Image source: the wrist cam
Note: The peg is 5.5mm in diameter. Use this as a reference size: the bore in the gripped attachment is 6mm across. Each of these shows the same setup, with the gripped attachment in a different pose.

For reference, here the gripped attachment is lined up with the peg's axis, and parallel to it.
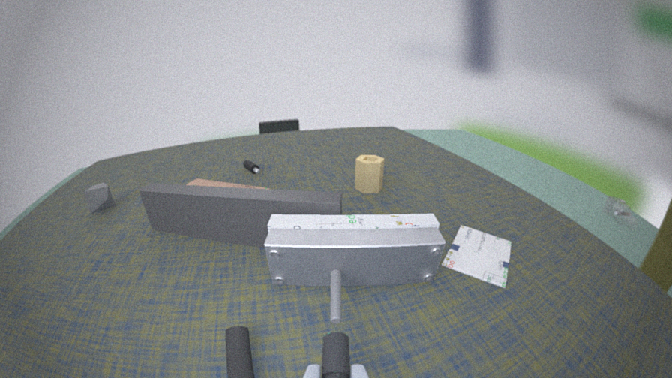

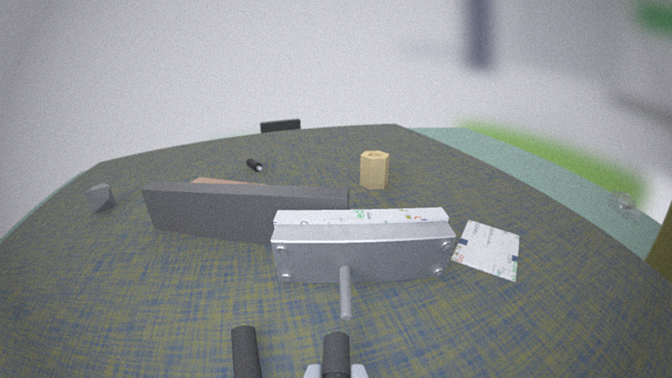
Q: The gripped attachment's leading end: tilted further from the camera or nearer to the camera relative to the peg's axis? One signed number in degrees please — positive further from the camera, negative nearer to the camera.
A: -0.5
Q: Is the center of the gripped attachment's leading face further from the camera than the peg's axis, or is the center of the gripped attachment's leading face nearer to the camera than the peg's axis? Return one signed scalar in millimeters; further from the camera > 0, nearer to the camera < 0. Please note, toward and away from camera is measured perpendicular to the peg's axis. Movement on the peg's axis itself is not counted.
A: +4.3
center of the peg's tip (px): (346, 318)
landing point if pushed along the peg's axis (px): (336, 323)
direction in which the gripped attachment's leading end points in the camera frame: [0.01, -0.43, 0.90]
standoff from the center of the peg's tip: 8.1 mm
